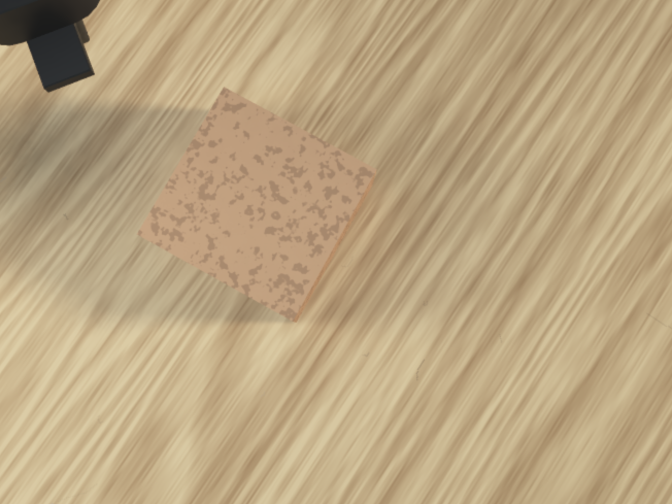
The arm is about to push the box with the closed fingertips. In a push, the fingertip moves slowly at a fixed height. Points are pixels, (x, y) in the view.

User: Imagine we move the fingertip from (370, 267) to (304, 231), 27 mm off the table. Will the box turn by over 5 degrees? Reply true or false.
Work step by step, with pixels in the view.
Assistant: In the view, it goes mostly left.
The center of mass is at (261, 208).
The push's line passes through the center of mass.
Pushing left, through the center of mass, slides it with almost no turn.
Answer: false
